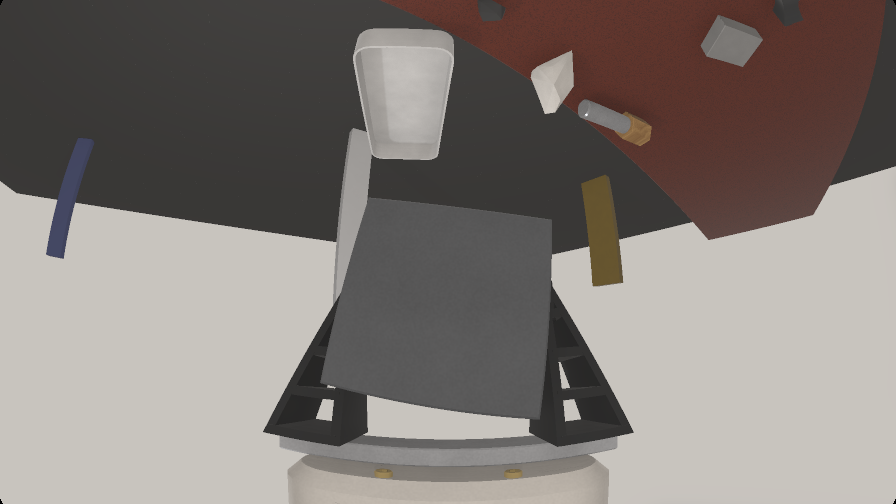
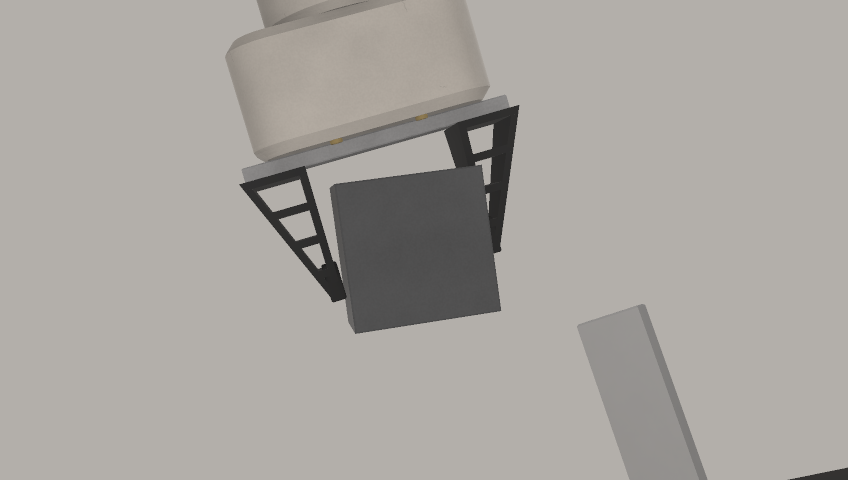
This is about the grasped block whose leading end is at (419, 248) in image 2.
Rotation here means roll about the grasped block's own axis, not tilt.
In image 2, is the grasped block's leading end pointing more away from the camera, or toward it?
Toward
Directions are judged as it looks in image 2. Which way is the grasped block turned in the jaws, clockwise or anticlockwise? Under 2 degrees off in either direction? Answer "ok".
Clockwise
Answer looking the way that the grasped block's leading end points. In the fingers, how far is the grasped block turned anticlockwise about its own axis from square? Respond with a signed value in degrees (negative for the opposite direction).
9
